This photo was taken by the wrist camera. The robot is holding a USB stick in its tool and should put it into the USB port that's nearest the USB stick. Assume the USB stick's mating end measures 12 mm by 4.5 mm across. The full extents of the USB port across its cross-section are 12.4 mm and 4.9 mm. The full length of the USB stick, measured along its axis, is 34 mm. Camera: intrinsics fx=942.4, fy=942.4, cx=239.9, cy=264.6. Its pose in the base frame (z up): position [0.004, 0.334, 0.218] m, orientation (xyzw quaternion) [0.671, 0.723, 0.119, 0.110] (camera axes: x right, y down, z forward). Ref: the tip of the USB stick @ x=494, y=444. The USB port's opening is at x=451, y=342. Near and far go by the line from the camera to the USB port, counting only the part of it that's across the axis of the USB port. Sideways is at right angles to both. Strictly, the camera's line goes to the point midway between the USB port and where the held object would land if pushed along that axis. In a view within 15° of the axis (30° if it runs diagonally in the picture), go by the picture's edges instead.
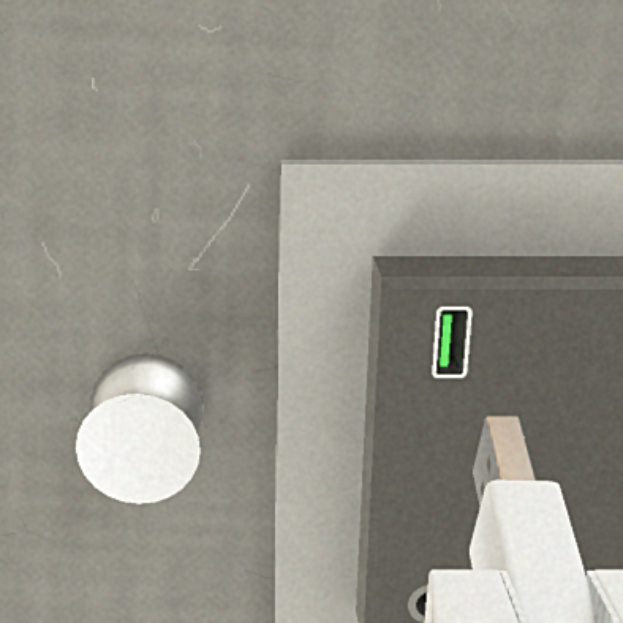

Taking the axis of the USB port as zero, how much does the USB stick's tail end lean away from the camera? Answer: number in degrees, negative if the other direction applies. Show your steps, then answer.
If it were straight, the USB stick would be seen about 33° from end-on
It's seen about 51° from end-on
Its tail end leans 51 - 33 = 18° away from the camera, so its tip points towards the camera
Answer: 18
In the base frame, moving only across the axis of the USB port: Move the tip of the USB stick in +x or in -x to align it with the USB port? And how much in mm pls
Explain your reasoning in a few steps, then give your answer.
Move right ≈ 1.4 mm, along [-0.55, 0.84, 0.00]
Move away from the camera ≈ 1.2 mm, along [0.84, 0.55, 0.00]
x: 1.4 × -0.55 + 1.2 × 0.84 = 0.2 mm
Answer: 0.2 mm +x
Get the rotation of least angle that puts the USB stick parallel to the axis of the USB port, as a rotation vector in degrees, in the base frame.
[0, -21, 0]
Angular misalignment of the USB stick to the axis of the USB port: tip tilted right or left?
right
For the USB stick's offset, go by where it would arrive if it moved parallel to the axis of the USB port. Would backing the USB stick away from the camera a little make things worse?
No
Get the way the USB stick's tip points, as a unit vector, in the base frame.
[-0.35, 0.00, -0.94]
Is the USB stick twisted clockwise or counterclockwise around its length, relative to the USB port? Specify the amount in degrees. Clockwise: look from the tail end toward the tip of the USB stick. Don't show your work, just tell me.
0 degrees
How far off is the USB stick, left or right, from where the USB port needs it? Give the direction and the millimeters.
1.4 mm left
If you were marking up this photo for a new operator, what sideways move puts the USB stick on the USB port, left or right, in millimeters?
Right, 1.4 mm
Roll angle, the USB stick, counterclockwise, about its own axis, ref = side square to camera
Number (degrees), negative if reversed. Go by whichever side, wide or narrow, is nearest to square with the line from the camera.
-18
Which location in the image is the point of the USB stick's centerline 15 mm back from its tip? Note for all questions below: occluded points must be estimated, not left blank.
x=516, y=536
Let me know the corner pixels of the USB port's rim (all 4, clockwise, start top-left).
x=440, y=310, x=468, y=310, x=463, y=374, x=435, y=374
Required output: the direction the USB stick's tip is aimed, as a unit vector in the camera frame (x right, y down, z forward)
[0.02, -0.63, 0.77]
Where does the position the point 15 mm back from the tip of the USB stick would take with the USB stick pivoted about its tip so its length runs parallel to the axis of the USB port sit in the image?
x=525, y=504
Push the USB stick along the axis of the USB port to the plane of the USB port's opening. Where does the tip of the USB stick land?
x=441, y=340
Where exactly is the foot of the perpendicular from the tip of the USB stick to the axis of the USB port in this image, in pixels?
x=507, y=446
